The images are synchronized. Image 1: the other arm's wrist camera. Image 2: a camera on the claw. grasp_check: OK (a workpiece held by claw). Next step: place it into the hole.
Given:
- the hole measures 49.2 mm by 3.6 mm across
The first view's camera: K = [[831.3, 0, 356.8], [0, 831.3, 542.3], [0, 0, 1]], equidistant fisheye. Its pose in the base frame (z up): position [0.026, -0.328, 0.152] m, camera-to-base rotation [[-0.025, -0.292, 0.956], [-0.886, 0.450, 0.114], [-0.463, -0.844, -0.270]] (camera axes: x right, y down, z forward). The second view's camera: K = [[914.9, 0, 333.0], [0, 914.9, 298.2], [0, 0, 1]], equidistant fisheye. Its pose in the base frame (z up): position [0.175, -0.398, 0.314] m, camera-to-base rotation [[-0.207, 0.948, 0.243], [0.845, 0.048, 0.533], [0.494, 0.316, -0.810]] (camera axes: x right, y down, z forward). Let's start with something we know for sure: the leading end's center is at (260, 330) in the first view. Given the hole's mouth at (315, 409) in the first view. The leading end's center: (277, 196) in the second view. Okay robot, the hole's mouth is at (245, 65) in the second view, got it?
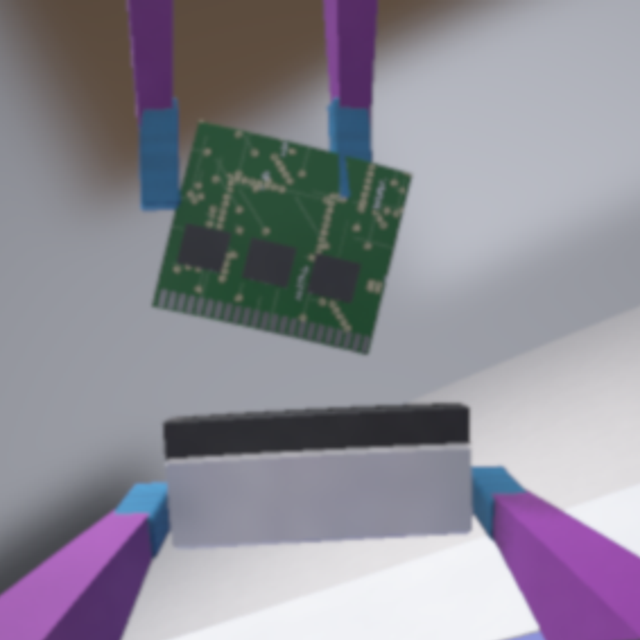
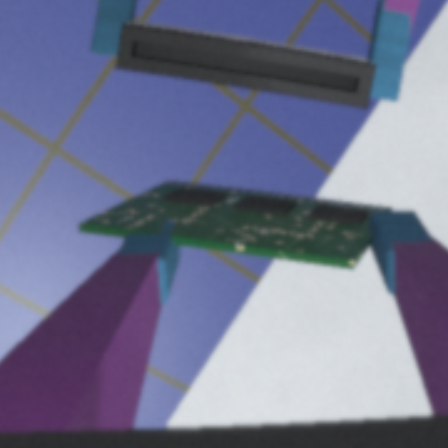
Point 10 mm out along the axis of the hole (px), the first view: (313, 355)
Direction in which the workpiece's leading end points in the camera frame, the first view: [-0.23, 0.95, 0.19]
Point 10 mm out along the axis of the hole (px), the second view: (244, 69)
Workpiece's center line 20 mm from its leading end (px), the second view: (248, 217)
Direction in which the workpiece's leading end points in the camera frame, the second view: [0.21, -0.29, 0.93]
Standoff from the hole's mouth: 15.8 mm
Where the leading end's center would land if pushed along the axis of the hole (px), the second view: (276, 180)
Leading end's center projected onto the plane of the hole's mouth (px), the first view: (264, 404)
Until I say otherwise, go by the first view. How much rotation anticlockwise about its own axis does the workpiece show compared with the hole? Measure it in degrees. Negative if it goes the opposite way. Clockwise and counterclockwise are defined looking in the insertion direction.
+6
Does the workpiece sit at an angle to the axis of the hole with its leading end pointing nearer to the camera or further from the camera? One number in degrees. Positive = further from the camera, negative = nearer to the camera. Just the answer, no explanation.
-1
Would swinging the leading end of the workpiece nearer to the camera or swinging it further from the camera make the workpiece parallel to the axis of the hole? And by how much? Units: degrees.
1° further
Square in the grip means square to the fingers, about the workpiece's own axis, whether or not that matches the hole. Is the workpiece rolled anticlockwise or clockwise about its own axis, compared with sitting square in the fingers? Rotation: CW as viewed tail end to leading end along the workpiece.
Clockwise
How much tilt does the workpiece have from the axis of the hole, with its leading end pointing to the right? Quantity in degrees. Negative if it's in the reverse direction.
-16
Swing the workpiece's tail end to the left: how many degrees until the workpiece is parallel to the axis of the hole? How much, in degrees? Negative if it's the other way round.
+16
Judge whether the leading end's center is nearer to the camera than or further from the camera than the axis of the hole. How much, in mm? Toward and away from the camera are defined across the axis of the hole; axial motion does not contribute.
24.2 mm further
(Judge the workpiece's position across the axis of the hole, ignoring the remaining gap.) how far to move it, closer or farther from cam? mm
closer, 24.2 mm
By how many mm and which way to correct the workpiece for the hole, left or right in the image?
10.1 mm right
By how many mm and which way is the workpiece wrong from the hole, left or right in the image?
10.1 mm left
